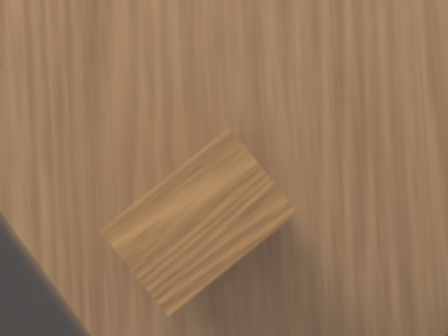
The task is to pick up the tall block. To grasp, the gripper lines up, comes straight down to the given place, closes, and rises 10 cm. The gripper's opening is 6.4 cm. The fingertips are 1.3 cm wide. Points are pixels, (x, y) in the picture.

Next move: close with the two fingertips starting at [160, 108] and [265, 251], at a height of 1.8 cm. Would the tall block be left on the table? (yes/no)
no
